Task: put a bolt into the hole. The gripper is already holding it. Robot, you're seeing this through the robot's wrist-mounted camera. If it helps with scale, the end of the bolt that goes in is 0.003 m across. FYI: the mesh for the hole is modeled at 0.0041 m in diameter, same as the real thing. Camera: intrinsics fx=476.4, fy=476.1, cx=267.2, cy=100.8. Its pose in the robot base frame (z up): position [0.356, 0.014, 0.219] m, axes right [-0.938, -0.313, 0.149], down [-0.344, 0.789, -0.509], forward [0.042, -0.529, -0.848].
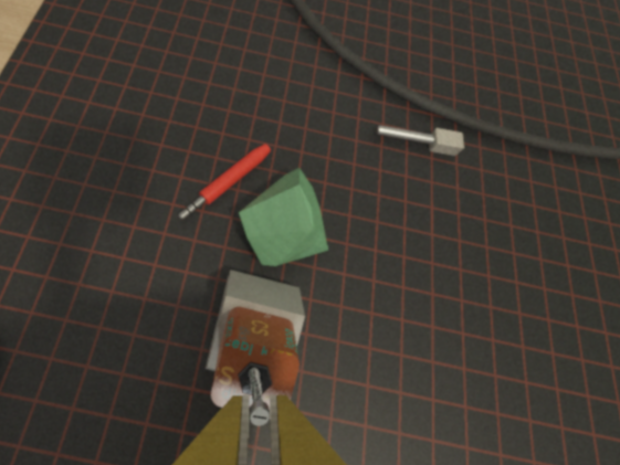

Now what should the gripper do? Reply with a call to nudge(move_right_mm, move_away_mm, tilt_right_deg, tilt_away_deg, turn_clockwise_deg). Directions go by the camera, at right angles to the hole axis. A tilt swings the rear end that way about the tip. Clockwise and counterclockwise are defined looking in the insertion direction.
nudge(0.4, 5.5, -6, -8, 0)
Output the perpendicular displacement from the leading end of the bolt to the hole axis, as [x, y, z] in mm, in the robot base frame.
[-2.2, 4.2, -2.8]
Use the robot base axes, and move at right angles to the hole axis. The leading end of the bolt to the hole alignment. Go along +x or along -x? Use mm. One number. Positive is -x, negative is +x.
2.2
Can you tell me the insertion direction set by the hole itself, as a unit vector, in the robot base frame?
[0.06, -0.53, -0.85]
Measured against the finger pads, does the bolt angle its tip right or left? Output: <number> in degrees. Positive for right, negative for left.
-6
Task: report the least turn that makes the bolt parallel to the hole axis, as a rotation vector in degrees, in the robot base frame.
[6, 8, -4]
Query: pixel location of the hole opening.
(255, 380)
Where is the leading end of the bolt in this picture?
(253, 372)
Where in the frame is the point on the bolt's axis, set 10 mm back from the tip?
(257, 397)
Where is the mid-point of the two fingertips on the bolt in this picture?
(259, 401)
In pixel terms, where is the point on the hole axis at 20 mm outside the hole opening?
(254, 424)
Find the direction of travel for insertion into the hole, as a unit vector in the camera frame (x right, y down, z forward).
[-0.01, -0.01, 1.00]
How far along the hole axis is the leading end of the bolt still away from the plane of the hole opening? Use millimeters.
4.7 mm
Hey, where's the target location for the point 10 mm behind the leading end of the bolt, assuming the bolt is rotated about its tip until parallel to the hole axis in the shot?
(253, 392)
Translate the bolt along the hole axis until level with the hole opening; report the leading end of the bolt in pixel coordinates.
(254, 363)
